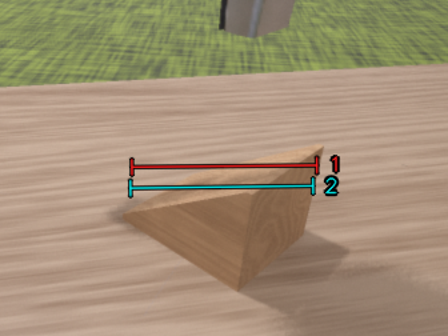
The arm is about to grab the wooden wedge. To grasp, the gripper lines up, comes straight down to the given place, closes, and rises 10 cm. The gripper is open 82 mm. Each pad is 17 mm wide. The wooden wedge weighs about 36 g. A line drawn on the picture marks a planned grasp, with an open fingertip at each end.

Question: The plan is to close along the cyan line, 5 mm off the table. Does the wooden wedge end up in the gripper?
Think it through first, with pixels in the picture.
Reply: Open fingertips: [130, 188] and [313, 185]
Way in: clear.
The fingers overlap it by 19 mm from their tips.
They meet a corner or a slope.
That's too steep for friction to hold.
Answer: No
